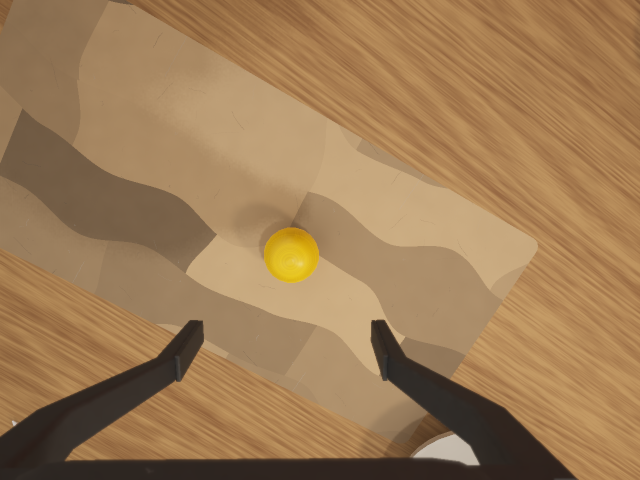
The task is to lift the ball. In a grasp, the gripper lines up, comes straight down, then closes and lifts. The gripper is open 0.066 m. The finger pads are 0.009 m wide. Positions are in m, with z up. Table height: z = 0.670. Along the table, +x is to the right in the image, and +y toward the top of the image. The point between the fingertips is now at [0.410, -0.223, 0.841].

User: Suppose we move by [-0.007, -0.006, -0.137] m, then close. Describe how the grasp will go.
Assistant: It slips out of the fingers as they lift.
